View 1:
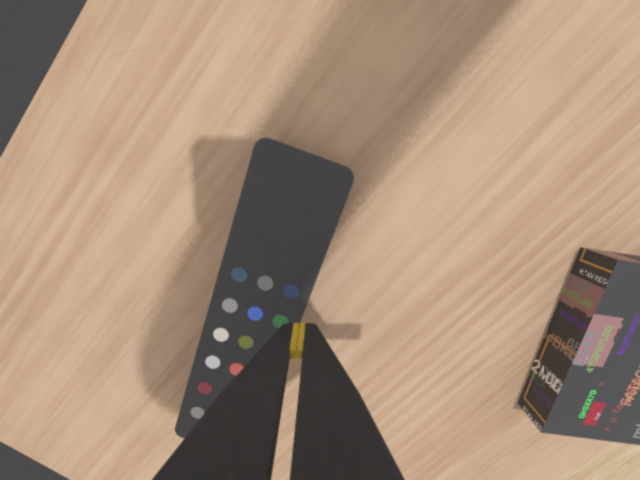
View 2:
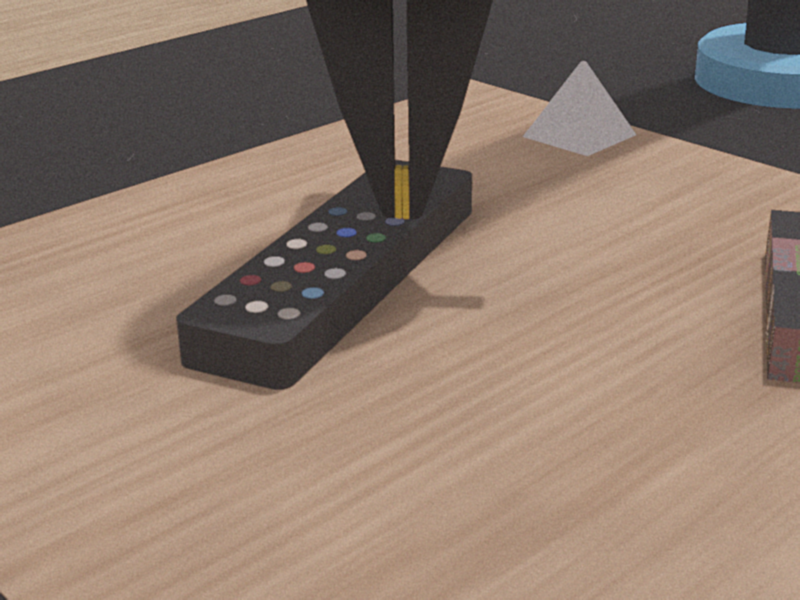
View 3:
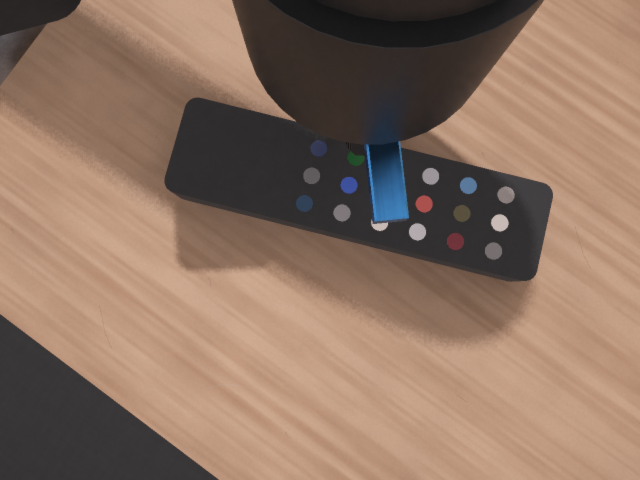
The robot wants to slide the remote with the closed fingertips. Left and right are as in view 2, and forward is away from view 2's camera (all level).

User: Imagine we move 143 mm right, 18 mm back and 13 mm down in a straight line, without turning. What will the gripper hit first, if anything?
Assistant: The deck of cards
